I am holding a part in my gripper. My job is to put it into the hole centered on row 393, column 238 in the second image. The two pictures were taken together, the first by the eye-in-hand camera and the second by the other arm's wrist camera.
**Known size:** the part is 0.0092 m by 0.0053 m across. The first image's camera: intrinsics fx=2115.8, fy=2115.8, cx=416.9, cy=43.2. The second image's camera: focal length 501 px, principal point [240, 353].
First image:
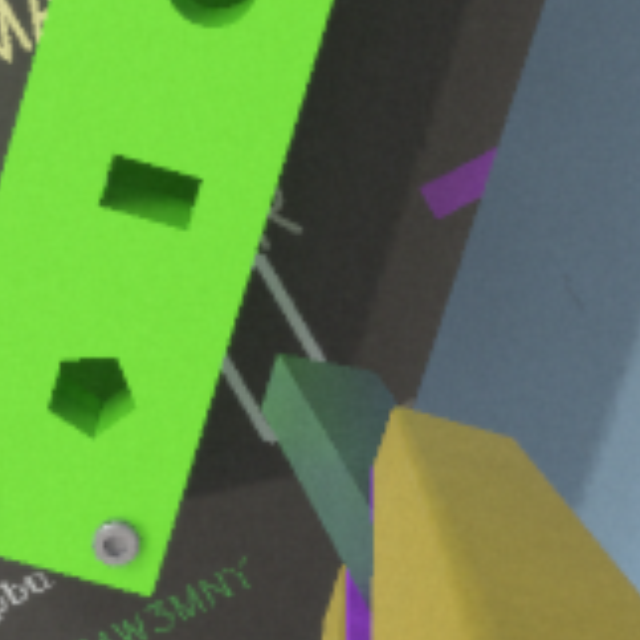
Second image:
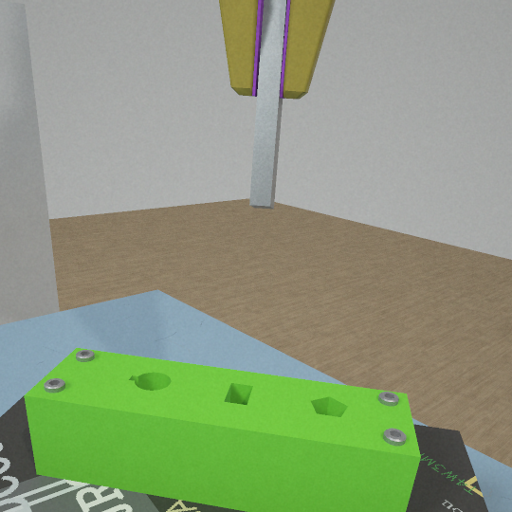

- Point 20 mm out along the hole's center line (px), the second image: [243, 325]
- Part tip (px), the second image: [262, 207]
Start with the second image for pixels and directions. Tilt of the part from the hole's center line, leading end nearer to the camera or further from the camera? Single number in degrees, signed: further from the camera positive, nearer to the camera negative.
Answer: -14
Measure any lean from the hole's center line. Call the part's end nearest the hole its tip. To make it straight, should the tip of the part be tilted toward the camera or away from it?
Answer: The tip should be tilted 14° away from the camera.
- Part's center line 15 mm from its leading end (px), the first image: [362, 460]
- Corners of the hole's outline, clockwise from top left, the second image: [231, 382], [253, 386], [247, 405], [223, 401]
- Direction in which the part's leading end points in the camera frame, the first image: [-0.28, -0.23, 0.93]
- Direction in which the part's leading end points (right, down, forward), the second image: [-0.07, 0.97, 0.22]
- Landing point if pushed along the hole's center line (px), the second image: [250, 361]
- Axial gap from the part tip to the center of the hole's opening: 45.7 mm
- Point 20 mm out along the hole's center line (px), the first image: [132, 246]
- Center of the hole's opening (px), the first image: [150, 192]
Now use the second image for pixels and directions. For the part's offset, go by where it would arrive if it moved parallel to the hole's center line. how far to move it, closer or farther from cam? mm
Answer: closer, 19.3 mm
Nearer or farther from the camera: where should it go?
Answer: nearer
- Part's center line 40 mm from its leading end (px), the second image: [274, 37]
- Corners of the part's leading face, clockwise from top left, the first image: [277, 353], [375, 371], [358, 427], [260, 409]
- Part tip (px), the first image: [318, 390]
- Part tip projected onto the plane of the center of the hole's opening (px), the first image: [322, 241]
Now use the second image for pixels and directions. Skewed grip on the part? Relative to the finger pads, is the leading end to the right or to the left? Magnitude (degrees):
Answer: Right, 2 deg
